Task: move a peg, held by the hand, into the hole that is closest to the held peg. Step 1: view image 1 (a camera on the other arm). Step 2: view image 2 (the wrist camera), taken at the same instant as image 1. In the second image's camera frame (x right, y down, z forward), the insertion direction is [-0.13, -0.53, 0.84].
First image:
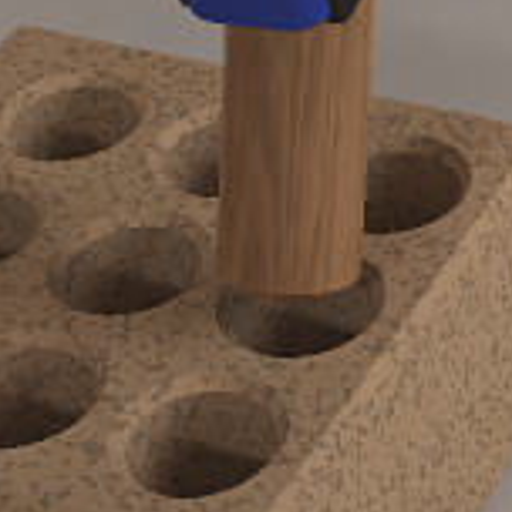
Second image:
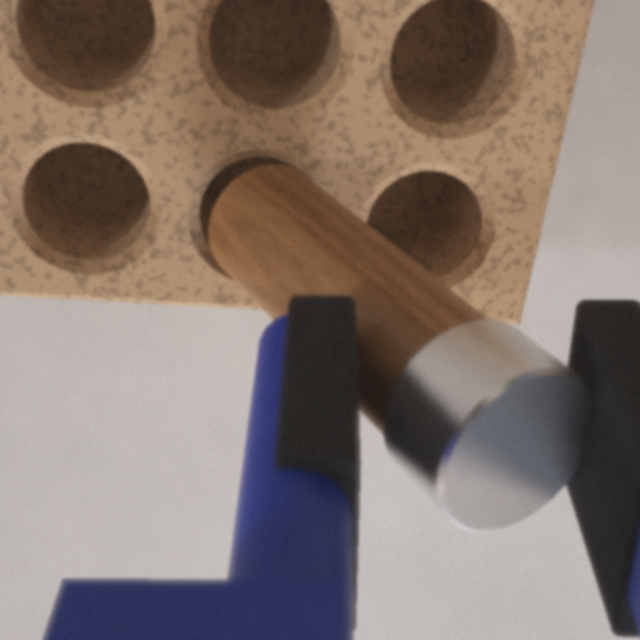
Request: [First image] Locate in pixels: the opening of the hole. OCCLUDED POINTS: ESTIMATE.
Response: (301, 300)

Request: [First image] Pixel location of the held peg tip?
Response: (287, 283)

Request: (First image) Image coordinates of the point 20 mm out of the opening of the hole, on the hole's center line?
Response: (277, 180)

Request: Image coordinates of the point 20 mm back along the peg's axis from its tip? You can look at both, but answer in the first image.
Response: (294, 136)

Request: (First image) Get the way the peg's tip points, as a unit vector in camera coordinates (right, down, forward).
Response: [-0.10, 0.95, 0.30]

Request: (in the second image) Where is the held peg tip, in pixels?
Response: (260, 219)

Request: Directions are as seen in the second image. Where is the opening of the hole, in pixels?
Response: (261, 219)

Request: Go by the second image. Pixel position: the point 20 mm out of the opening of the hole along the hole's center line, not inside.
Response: (268, 275)

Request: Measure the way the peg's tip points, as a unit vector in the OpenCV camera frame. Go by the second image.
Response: [-0.49, -0.50, 0.71]

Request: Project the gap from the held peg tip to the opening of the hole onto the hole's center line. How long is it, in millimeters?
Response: 2.9 mm

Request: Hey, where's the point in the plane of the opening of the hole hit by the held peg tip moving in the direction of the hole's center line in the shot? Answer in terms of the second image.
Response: (259, 211)

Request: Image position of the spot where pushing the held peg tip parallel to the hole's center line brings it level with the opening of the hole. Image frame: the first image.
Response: (291, 300)

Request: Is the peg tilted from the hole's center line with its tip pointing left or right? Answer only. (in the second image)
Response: Left

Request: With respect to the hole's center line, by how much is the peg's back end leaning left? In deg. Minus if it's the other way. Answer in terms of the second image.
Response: -21.7

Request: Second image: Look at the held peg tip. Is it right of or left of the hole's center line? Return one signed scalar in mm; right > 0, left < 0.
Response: 0.0

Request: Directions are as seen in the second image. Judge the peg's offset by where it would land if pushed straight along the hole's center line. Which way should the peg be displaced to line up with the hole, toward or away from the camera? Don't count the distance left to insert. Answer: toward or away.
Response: away

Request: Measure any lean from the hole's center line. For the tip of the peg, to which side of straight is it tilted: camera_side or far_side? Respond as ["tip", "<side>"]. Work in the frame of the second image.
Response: ["tip", "camera_side"]
